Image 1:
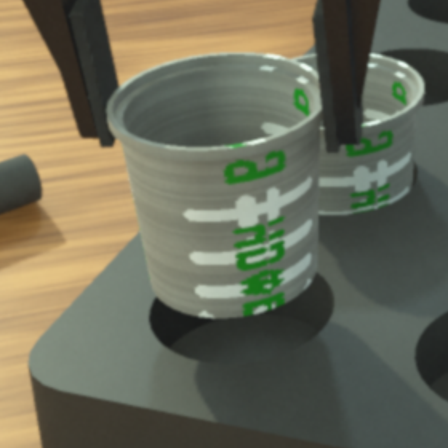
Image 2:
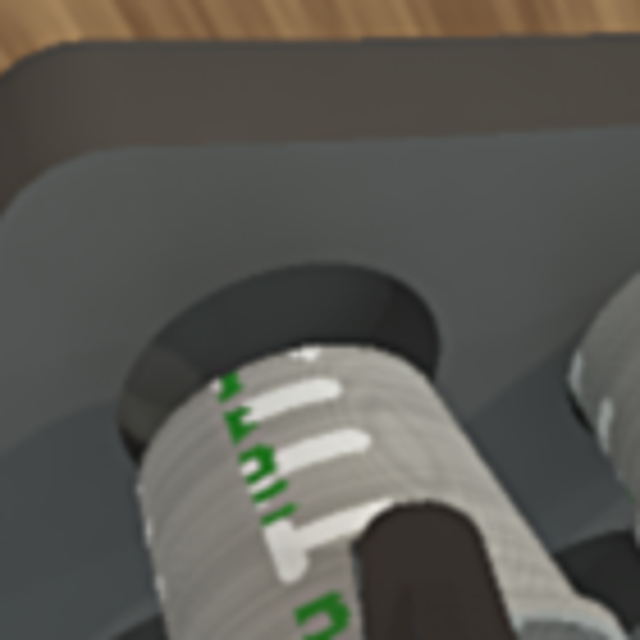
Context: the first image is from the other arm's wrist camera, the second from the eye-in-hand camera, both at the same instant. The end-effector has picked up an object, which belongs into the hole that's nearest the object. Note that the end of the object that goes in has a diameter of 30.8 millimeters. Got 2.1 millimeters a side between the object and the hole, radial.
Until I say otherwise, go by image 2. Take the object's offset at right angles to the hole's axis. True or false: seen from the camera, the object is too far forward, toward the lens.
True
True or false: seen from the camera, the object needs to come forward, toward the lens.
False
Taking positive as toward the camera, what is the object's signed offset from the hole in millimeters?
+0.8 mm
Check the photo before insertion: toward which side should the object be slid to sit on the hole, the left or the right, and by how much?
The right, 1.9 mm
